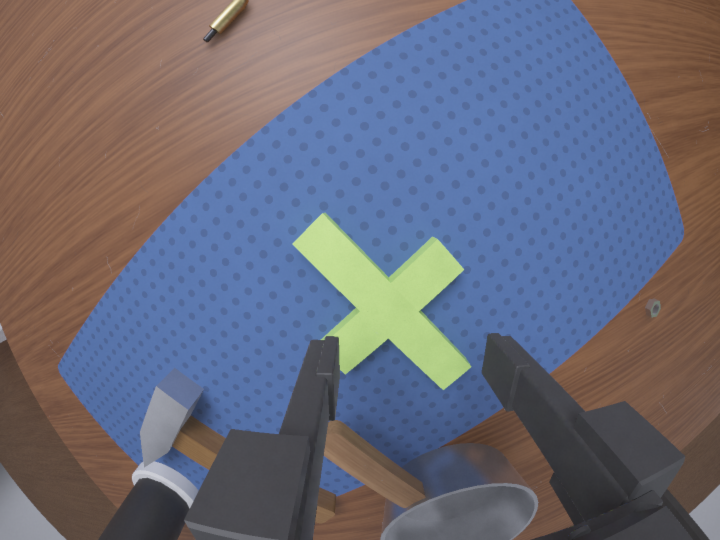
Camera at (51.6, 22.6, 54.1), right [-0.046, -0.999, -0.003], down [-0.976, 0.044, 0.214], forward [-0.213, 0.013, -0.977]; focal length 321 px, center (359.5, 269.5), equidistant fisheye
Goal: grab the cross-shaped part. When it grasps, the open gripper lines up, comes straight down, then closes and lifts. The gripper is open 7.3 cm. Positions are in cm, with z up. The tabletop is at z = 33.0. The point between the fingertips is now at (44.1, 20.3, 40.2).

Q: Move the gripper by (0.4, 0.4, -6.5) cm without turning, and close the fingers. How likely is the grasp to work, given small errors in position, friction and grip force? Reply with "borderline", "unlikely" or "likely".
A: borderline
